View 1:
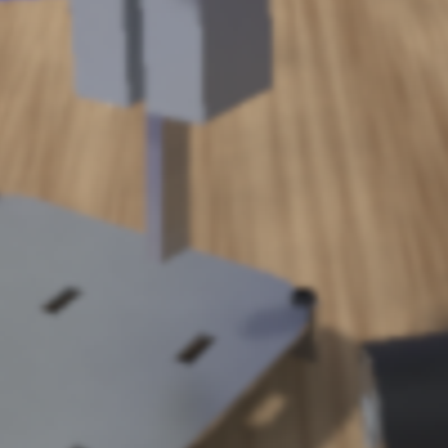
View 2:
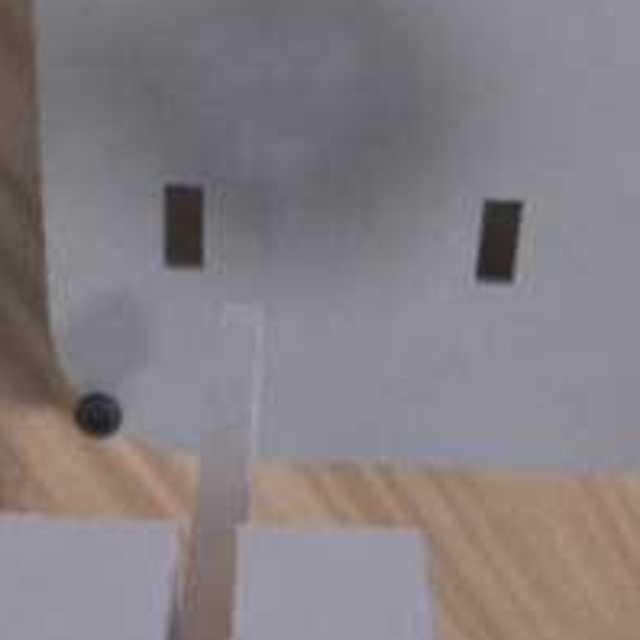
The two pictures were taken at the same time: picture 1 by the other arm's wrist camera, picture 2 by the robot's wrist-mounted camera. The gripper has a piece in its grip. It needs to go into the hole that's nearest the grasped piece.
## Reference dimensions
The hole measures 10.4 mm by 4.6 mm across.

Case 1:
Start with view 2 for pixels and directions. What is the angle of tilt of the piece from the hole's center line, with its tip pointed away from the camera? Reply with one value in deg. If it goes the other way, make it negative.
-10

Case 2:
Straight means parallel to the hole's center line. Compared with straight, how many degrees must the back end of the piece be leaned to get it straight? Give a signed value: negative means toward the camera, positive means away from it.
-10°

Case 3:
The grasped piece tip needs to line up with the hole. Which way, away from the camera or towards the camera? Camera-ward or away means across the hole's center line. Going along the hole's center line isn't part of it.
Towards

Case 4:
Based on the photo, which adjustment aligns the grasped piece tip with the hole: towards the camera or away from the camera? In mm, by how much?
Towards, 3 mm

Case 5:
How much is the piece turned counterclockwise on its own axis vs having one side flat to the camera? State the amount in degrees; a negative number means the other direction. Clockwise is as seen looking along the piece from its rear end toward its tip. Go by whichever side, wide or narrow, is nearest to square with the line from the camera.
4

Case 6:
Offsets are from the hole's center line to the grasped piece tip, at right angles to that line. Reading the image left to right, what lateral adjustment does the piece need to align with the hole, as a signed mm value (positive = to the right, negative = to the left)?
-8 mm

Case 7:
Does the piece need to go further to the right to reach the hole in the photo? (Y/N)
N

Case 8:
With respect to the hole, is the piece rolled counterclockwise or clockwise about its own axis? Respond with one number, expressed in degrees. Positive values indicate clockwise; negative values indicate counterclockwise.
0

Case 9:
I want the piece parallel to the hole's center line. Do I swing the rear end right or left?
Left

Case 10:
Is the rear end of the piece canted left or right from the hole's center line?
Right
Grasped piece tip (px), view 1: (167, 253)
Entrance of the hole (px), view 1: (195, 348)
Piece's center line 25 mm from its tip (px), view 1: (168, 139)
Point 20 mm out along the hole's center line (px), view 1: (187, 269)
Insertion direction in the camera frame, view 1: [0.09, 0.93, 0.36]
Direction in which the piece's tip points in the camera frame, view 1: [-0.01, 0.97, 0.23]
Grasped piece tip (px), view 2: (241, 342)
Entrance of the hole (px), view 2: (183, 227)
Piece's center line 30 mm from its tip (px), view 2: (216, 573)
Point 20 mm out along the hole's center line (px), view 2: (160, 307)
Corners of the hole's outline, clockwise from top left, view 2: (162, 184), (203, 185), (203, 270), (163, 268)
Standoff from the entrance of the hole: 19 mm
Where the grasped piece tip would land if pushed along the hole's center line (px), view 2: (251, 263)
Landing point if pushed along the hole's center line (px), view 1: (175, 327)

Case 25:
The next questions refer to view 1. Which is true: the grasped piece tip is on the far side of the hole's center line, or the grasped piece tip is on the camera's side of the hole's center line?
Far side

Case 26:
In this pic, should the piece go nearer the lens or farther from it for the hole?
Nearer
